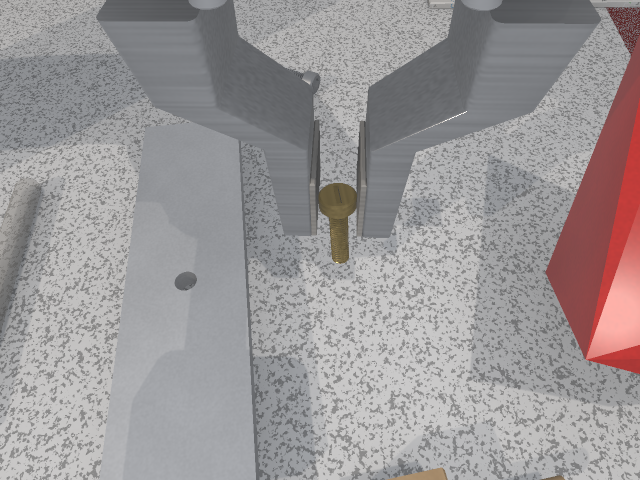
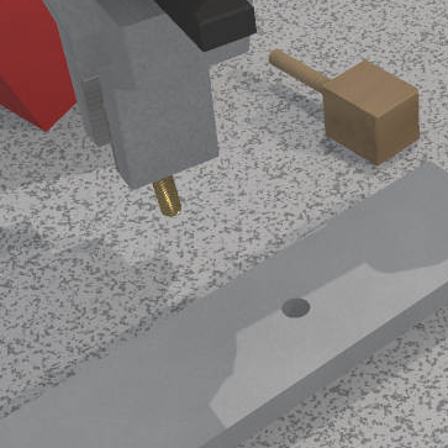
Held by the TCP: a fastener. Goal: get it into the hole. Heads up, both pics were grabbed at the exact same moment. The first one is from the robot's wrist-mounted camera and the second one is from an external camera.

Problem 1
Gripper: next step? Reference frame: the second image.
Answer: Swing the fastener's rear end 4° right and 5° to the far side, pivoting on its tip. Move the fastener 24 mm right and 37 mm to the near side. Then slide it straight in.
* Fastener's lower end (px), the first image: (340, 257)
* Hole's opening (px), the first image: (185, 280)
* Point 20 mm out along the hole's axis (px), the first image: (165, 238)
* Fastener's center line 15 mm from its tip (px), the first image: (338, 220)
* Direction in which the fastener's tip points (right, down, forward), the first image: [0.07, 0.67, 0.74]
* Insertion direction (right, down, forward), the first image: [0.02, 0.59, 0.81]
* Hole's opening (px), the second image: (295, 308)
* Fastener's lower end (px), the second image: (171, 209)
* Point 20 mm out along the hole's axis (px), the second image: (288, 238)
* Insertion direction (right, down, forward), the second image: [0.00, 0.69, 0.73]
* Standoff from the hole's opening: 1 mm
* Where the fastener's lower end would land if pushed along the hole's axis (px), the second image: (172, 214)
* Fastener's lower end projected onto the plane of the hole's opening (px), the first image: (340, 260)
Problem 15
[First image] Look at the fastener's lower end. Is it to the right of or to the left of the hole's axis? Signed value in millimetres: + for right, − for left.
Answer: 44
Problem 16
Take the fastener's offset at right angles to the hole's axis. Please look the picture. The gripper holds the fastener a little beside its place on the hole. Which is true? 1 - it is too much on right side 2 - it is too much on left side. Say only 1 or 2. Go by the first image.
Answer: 1
